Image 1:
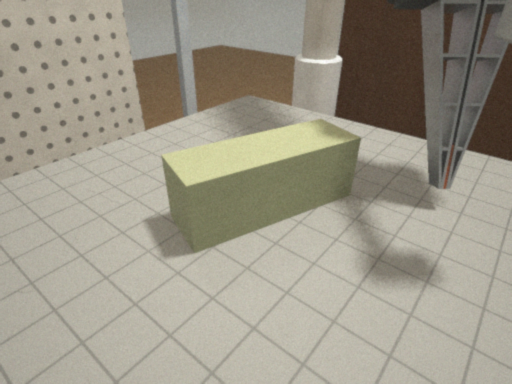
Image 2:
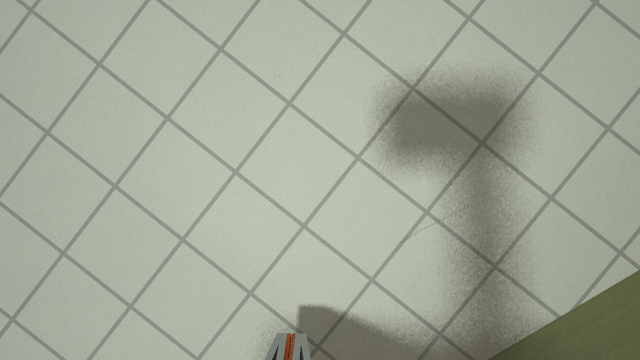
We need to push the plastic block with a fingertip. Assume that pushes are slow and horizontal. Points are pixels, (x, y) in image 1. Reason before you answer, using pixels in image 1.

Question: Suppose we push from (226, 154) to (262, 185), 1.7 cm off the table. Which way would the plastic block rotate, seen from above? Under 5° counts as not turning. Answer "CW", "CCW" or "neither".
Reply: Center of mass: (266, 177)
Looking along the push, its line passes 0.1 cm right of the center of mass.
That leaves almost no lever to turn it.
Answer: neither
